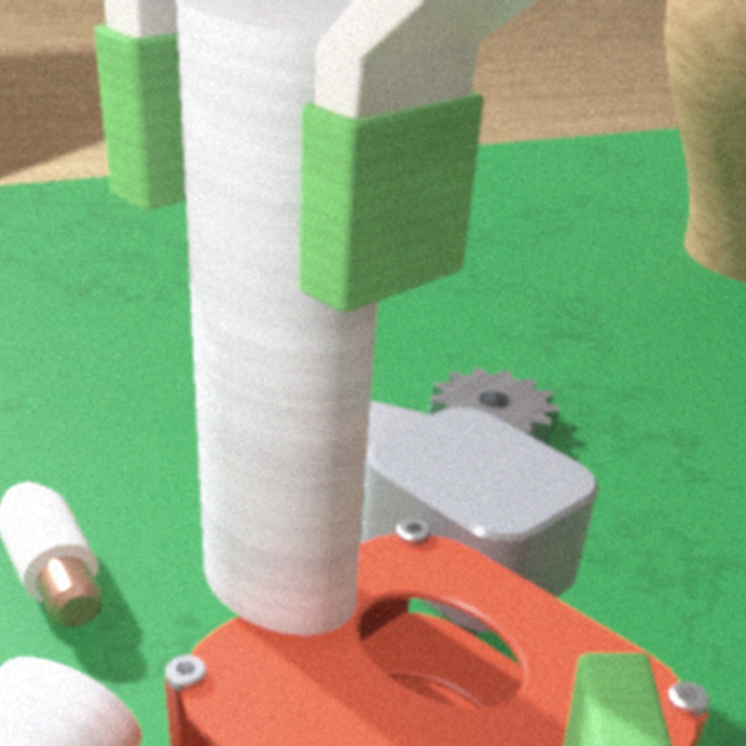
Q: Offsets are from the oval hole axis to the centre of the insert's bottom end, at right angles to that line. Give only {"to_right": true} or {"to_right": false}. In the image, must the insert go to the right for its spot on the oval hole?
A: {"to_right": true}
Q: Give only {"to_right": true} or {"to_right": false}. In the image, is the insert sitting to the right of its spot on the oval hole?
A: {"to_right": false}
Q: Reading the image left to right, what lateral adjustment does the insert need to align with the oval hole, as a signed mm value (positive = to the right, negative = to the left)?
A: +30 mm
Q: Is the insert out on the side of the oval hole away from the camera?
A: Yes
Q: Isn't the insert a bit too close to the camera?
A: No
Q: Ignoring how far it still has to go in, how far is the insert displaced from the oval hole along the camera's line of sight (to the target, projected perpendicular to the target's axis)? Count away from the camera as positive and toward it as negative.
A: +12 mm
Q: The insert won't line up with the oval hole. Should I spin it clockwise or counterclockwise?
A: Spin it 2° counterclockwise.
